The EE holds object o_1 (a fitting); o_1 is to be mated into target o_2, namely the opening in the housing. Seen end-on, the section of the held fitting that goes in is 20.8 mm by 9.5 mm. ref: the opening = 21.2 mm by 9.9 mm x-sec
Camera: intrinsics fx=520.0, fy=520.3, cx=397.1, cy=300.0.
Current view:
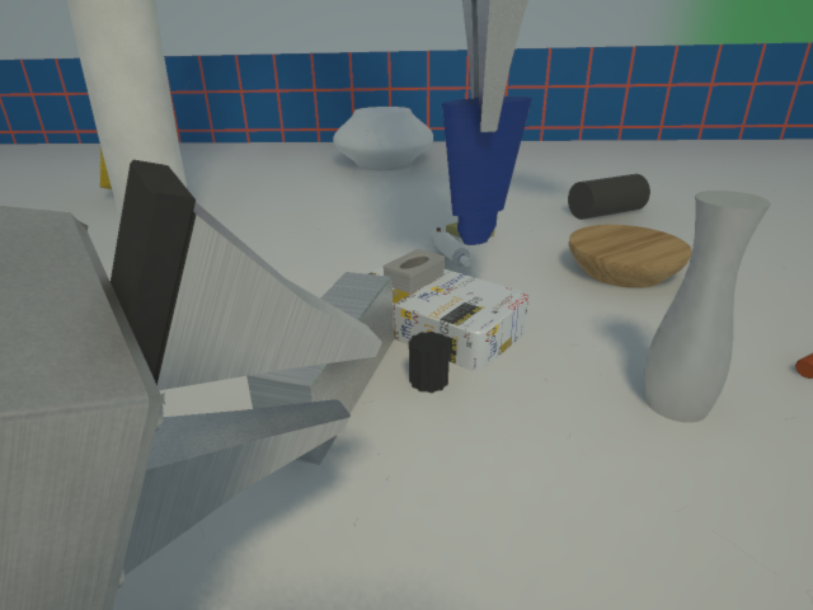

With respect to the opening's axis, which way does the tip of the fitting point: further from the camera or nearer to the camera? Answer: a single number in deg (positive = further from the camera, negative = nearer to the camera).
5

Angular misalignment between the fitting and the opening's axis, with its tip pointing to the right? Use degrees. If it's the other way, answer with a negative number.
-2

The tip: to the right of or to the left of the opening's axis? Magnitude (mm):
30.9 mm right

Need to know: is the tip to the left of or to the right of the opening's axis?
right

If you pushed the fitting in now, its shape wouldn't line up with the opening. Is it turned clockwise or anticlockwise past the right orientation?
It's turned clockwise past it.

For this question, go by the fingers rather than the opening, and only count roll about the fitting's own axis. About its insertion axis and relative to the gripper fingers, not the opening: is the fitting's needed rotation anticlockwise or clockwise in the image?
clockwise

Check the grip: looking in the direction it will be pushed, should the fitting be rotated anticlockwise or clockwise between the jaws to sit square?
It should be rotated clockwise between the jaws.

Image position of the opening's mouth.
(414, 261)

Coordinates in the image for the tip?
(475, 242)

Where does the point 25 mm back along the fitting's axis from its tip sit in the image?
(479, 194)

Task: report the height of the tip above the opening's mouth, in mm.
11.0

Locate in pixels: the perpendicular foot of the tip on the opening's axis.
(414, 241)

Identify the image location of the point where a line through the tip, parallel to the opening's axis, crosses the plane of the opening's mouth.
(474, 262)
